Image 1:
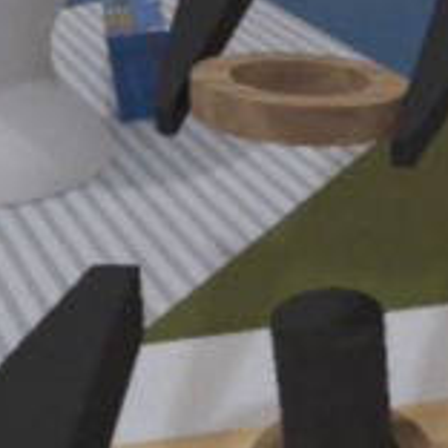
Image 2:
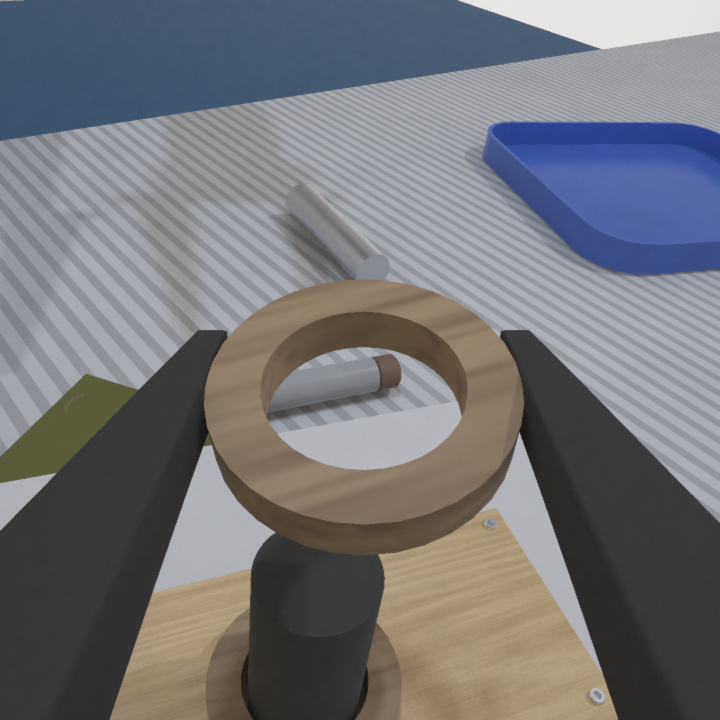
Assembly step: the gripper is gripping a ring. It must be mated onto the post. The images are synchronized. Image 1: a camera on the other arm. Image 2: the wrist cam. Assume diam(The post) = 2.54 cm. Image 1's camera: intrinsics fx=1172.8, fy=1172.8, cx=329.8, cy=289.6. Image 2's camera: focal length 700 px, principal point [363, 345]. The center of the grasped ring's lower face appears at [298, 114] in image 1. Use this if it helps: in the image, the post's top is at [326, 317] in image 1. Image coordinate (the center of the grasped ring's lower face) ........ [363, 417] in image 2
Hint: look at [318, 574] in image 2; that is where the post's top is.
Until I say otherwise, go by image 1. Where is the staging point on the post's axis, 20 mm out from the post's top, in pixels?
[319, 237]

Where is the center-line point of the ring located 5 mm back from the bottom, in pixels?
[299, 90]

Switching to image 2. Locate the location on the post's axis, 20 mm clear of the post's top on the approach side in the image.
[327, 505]

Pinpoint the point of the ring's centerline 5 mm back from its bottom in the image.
[363, 395]

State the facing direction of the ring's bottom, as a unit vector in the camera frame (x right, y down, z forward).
[0.00, 0.69, 0.72]

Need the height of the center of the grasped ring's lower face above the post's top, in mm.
45 mm

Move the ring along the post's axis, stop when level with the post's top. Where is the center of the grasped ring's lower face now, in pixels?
[335, 597]

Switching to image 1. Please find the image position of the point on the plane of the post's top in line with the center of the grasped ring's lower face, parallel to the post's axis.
[316, 305]

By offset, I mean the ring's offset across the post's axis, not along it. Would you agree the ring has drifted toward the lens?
No

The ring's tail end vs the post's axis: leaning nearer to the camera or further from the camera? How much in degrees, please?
Further, 6°

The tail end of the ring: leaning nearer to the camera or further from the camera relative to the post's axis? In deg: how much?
Further, 6°

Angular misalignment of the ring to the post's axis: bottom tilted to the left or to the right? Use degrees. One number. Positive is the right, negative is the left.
-9

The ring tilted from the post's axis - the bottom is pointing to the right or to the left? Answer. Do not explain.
Left

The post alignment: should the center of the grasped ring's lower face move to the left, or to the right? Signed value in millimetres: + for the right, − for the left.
2

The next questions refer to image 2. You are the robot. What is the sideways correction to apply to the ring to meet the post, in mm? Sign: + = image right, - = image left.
-4 mm
